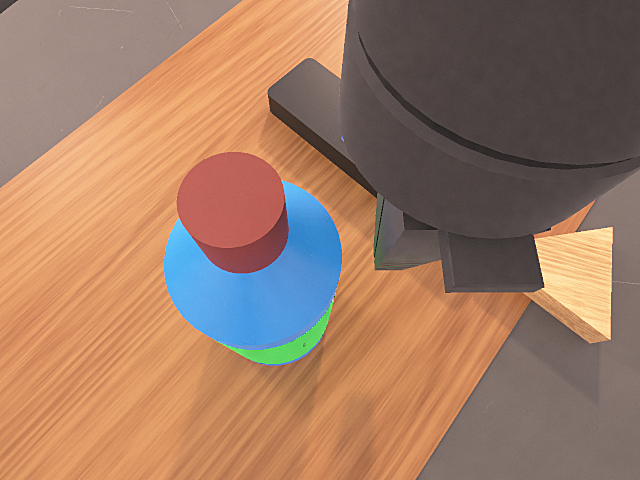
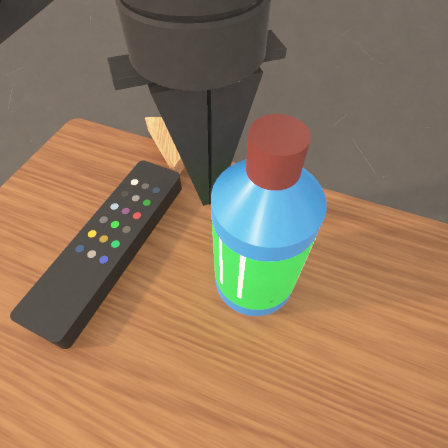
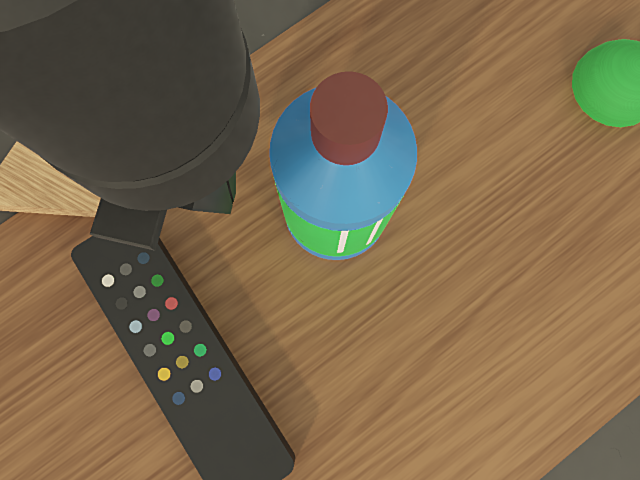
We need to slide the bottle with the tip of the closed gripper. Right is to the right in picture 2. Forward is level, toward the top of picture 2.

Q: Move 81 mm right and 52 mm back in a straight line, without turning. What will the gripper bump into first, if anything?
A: The bottle
